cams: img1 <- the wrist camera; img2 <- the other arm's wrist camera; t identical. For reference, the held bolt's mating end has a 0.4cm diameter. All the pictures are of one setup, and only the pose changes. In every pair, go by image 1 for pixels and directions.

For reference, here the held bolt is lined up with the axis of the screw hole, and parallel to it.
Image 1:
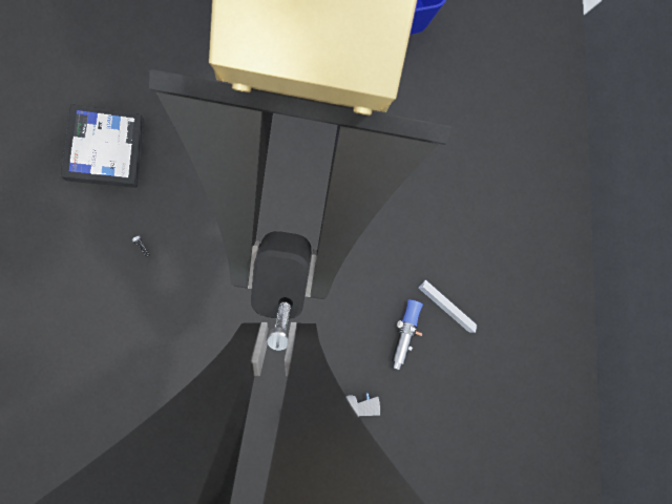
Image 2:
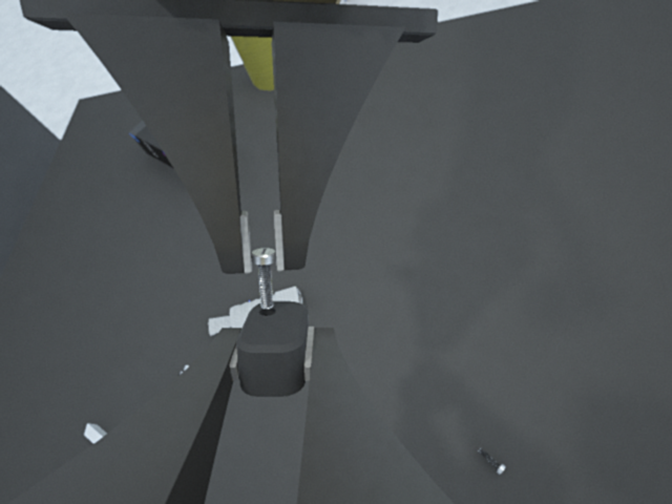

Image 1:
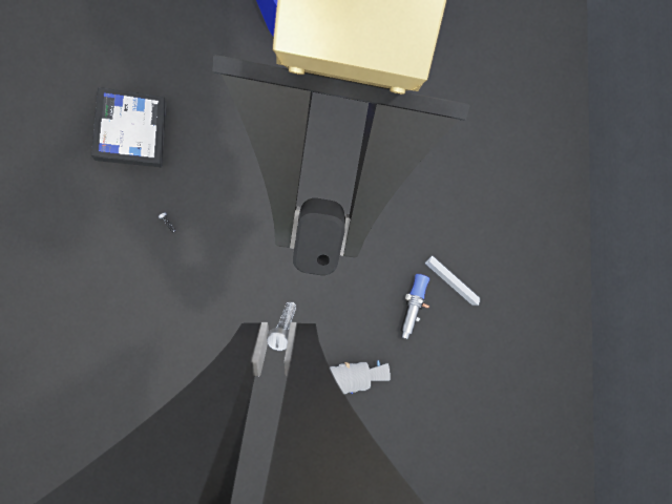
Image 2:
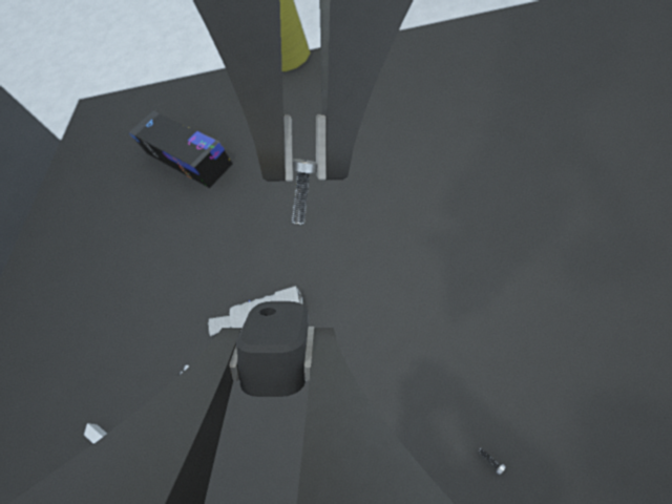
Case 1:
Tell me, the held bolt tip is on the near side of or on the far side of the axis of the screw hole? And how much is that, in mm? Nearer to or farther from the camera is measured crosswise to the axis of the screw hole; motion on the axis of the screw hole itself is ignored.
Far side, 2.3 mm
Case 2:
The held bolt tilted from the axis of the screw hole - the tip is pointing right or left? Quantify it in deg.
Right, 8 degrees
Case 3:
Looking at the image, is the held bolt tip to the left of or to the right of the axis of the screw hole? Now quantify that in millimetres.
Left, 10.6 mm
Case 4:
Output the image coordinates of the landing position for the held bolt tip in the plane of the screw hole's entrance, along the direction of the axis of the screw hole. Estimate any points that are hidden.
[297, 262]

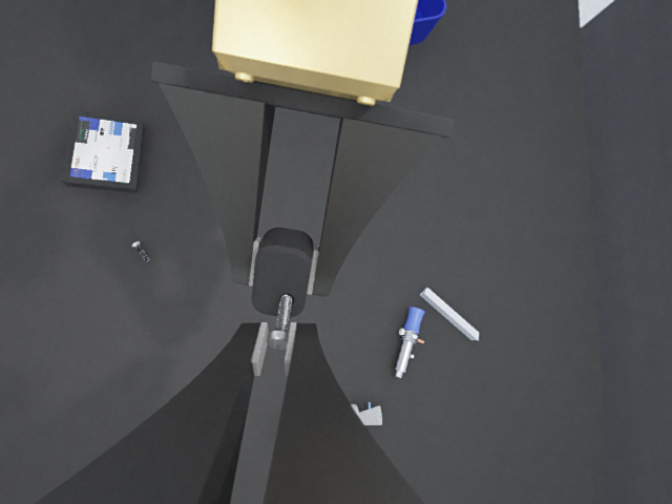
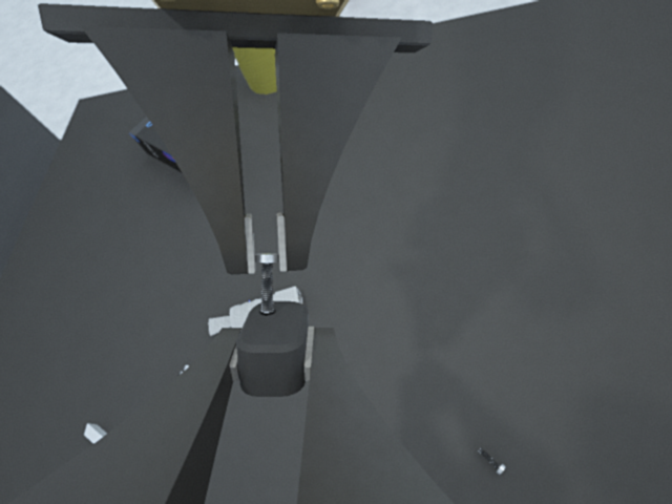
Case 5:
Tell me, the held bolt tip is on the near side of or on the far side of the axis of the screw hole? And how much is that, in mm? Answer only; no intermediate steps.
Near side, 1.2 mm
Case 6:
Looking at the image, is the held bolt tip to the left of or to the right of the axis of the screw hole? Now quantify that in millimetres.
Left, 0.3 mm
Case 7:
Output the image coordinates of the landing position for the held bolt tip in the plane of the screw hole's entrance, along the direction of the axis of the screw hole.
[286, 297]
